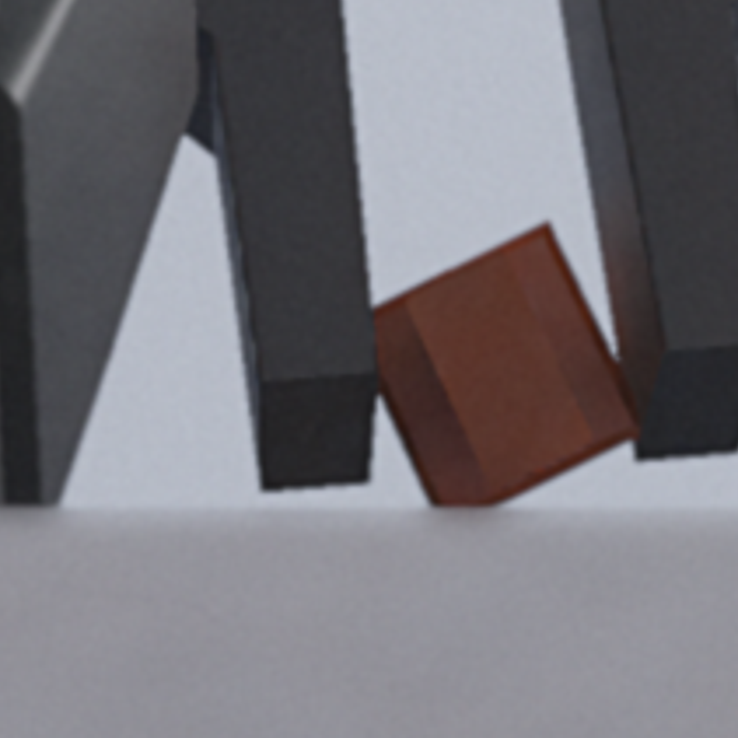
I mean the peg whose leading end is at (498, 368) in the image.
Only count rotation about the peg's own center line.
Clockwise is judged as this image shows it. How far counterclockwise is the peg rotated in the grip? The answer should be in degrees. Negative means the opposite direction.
+21

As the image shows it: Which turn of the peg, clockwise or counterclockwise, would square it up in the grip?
Clockwise
